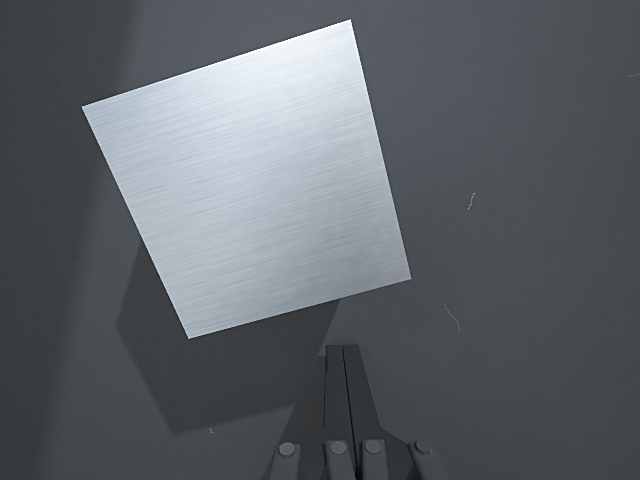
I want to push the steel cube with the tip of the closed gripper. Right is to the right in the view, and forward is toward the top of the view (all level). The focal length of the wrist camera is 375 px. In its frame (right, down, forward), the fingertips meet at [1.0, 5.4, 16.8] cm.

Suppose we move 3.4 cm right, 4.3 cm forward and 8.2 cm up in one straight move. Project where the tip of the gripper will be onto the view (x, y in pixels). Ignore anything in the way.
[540, 422]

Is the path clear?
Yes.

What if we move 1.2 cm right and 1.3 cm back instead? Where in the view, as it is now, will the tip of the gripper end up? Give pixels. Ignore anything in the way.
[367, 383]

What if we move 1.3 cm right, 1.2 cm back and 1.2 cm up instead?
[374, 401]
